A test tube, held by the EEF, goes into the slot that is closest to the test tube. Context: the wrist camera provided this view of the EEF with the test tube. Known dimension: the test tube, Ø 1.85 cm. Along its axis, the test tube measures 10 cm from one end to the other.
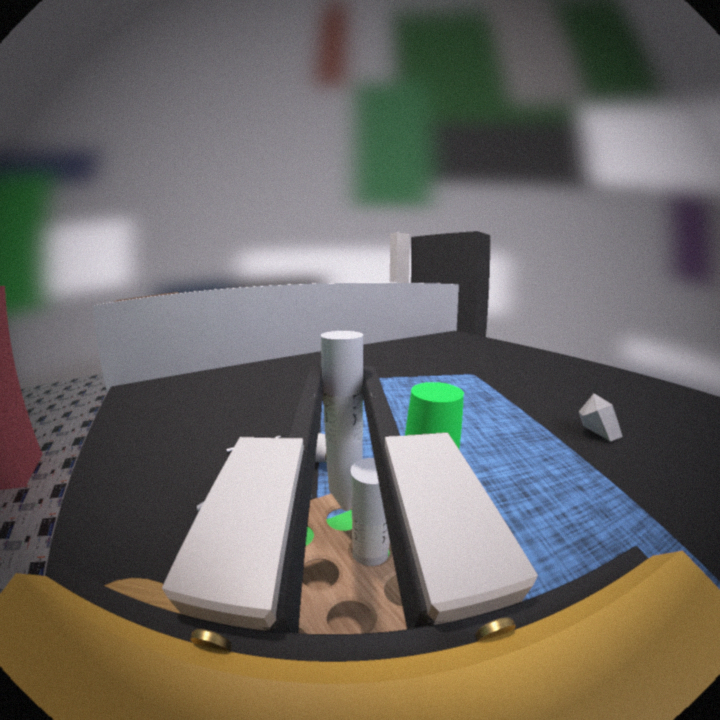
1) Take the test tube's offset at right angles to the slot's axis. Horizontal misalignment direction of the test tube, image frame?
right
